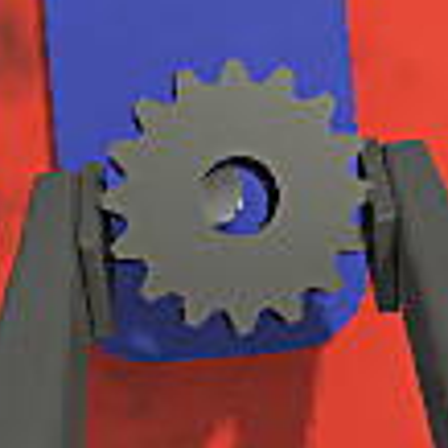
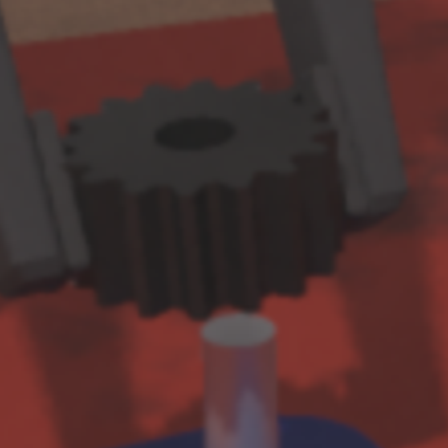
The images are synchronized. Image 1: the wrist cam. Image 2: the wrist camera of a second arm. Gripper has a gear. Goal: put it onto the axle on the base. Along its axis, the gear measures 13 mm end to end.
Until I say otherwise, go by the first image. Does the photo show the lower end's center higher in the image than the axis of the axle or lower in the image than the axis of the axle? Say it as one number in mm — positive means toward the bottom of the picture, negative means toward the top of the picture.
1.8

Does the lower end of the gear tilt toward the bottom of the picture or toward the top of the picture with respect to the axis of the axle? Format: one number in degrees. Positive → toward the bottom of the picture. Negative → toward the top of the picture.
1.6

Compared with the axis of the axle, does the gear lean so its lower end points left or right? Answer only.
Left

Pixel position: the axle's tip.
(210, 189)

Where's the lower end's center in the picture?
(231, 203)

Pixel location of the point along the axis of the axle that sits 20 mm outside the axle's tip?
(206, 181)

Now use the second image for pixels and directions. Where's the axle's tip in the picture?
(238, 330)

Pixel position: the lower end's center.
(207, 255)

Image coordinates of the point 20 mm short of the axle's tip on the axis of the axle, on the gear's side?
(232, 136)

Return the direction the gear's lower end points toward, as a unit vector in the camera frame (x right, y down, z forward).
[0.04, 0.86, 0.50]

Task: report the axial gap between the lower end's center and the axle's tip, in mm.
7.5

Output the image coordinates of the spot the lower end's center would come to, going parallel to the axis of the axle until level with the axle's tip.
(209, 326)

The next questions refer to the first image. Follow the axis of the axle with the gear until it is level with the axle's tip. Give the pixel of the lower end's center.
(231, 205)

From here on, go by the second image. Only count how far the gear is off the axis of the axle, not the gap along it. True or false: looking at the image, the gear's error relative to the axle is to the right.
False

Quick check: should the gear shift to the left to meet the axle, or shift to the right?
It should shift to the right.
